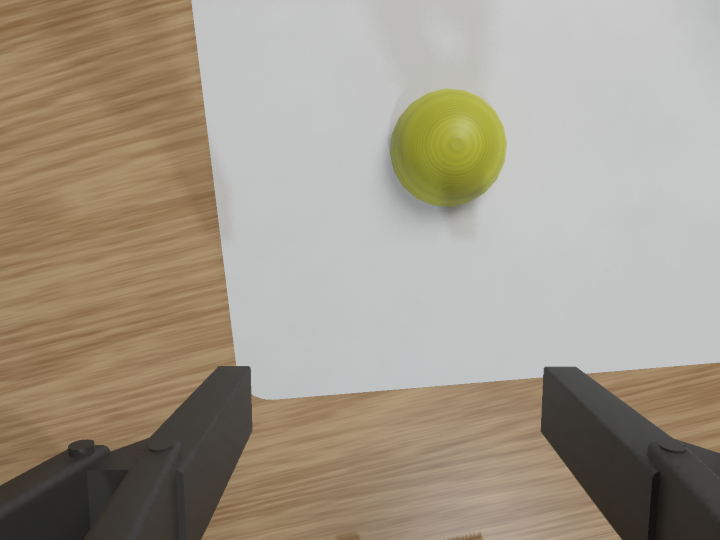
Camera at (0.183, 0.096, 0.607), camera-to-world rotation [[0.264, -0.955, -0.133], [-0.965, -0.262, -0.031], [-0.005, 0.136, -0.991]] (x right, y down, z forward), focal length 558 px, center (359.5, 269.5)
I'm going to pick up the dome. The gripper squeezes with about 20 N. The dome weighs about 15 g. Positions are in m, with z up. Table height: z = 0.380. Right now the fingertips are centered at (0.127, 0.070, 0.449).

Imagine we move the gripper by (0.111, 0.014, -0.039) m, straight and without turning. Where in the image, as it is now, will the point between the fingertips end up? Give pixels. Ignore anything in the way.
(438, 43)

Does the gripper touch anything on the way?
No

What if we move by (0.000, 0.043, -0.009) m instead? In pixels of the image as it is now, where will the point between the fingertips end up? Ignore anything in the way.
(261, 353)

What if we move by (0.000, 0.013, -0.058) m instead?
(357, 338)
